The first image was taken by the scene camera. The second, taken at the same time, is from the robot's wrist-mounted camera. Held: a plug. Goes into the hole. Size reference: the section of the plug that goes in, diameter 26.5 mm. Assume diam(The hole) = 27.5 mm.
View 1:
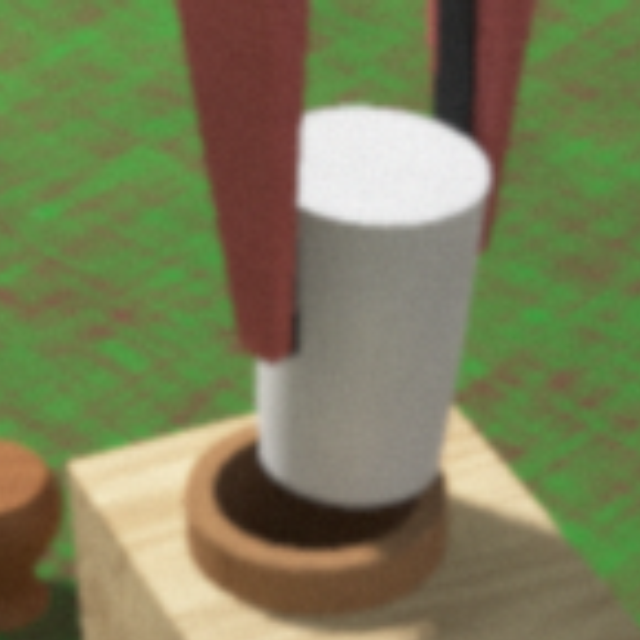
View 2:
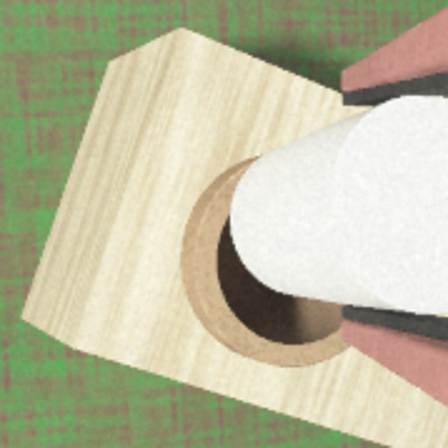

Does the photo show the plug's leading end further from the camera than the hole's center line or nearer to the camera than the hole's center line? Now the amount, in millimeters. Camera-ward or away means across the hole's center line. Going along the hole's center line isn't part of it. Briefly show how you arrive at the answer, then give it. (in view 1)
View 1: tip at [350, 452], hole at [316, 488]
View 2: tip at [300, 219], hole at [296, 259]
Let g be the gap along the axis, d the offset away from view 1's camera, and s the offset to the right in view 1
s ≈ 4.5 mm
In view 1 it looks 4.6 mm out along the axis: 0.81 g + 0.58 d = 4.6
In view 2 it looks -0.1 mm out along the axis: 0.38 g - 0.75 d + 0.55 s = -0.1
Solving: g = 2.4 mm, d = 4.6 mm
So: 4.6 mm further

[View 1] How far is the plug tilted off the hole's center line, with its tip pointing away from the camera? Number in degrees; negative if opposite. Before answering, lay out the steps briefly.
Tip at [350, 452]
30 mm back along its center line: [367, 245]
If it were straight, that would be at [351, 248]
The difference has a component of 3.1 px further from the camera
At about 4.32 px/mm, that's 3.1 / 4.32 = 0.7 mm
Its rear end leans asin(0.7 / 30) = 1° that way, so its tip points nearer to the camera
So: -1
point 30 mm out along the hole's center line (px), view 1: [314, 285]
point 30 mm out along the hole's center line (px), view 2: [377, 269]
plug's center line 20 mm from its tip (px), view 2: [356, 212]
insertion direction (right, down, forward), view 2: [-0.35, 0.00, 0.94]
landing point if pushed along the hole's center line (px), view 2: [295, 219]
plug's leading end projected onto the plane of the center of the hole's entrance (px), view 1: [350, 467]
